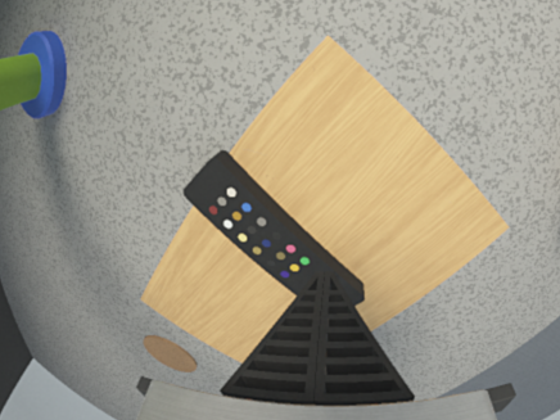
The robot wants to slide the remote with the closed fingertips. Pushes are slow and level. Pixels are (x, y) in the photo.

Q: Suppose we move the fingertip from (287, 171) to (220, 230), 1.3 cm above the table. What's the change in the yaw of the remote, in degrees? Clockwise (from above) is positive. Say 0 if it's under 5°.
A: -32
